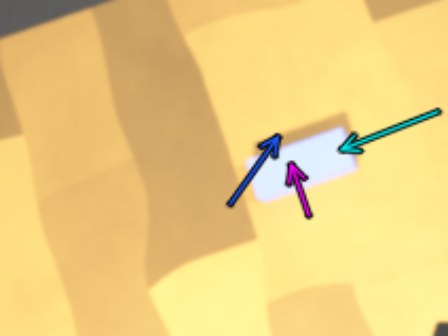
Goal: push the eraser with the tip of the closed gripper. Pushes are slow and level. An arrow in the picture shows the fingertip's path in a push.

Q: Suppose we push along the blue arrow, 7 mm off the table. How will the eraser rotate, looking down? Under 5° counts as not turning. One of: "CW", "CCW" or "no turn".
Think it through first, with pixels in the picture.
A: The push goes from (230, 204) to (277, 137).
In the picture, it goes mostly up.
The center of mass is at (303, 165).
The push's line passes left of the center of mass.
Pushing up, left of the center of mass, turns it clockwise.
Answer: CW
